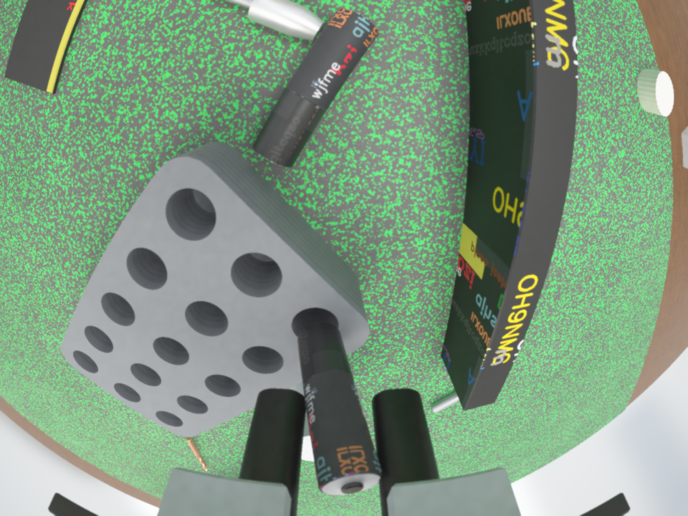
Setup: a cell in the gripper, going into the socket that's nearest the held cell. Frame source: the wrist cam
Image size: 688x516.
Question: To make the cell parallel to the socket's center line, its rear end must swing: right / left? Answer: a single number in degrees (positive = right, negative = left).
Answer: -6
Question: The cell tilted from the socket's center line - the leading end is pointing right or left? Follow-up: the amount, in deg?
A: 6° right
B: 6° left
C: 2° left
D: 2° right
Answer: B
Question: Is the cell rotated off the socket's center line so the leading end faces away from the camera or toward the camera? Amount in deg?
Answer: Away, 1°
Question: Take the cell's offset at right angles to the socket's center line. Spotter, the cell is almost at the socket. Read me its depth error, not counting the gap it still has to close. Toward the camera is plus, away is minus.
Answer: -4.6 mm
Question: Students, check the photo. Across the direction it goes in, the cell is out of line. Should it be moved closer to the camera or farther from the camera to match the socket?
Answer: Closer
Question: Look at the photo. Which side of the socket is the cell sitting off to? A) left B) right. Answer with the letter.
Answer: B
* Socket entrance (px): (315, 326)
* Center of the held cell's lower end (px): (319, 338)
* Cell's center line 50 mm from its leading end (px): (351, 485)
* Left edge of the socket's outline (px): (291, 326)
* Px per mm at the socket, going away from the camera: 2.3
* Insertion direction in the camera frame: [-0.07, -0.50, 0.86]
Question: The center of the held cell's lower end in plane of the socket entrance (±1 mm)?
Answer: Yes
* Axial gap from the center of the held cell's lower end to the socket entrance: 0.9 mm
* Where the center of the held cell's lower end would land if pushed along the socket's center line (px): (319, 336)
